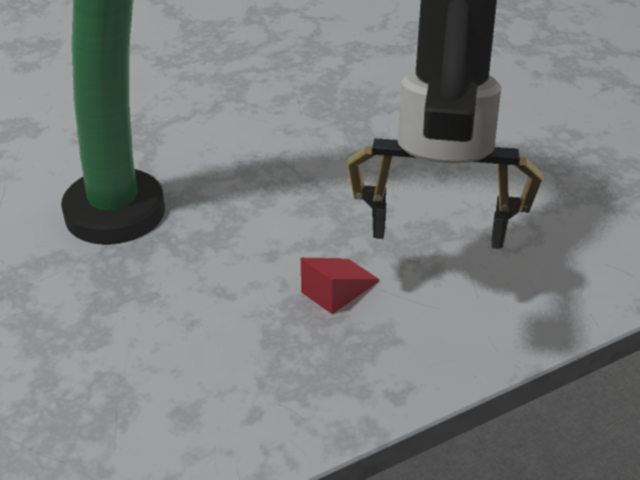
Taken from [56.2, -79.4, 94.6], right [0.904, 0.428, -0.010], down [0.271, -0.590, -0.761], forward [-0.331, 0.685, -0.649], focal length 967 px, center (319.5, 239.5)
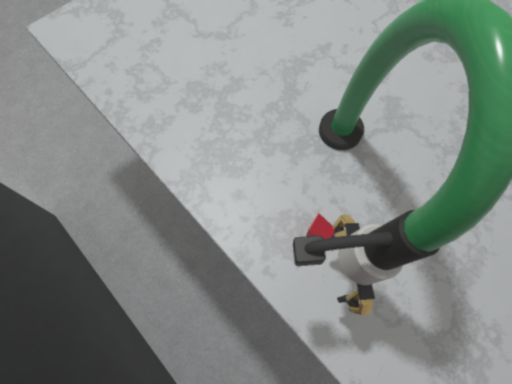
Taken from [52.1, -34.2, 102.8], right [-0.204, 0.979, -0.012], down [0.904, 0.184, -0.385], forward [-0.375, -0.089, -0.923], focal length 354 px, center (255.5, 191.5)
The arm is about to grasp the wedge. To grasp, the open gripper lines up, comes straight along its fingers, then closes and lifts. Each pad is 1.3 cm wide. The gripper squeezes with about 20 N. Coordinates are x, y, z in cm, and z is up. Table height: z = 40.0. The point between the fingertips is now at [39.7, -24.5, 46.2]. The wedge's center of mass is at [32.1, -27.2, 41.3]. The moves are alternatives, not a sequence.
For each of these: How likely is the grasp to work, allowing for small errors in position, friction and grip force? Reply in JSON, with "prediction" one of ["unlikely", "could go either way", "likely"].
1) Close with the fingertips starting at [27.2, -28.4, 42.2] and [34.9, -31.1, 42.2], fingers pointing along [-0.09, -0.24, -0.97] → {"prediction": "could go either way"}
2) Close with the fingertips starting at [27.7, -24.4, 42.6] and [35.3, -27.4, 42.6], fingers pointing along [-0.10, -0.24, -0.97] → {"prediction": "unlikely"}
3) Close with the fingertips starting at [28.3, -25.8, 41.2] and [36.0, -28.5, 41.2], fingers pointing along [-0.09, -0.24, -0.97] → {"prediction": "likely"}
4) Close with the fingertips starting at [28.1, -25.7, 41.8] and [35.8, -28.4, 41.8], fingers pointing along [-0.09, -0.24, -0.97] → {"prediction": "likely"}
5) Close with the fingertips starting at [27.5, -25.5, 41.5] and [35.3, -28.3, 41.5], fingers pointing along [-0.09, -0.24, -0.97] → {"prediction": "likely"}
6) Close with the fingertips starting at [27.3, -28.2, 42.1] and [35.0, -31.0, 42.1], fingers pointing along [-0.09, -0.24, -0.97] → {"prediction": "likely"}
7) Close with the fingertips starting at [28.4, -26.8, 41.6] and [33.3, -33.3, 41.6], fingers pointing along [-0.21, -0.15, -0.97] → {"prediction": "unlikely"}
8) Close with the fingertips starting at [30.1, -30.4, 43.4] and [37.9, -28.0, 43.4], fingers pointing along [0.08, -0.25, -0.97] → {"prediction": "unlikely"}
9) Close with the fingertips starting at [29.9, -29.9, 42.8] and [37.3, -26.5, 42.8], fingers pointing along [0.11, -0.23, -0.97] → {"prediction": "unlikely"}
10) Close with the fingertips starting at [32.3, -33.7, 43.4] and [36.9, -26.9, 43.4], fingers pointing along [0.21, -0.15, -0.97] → {"prediction": "unlikely"}
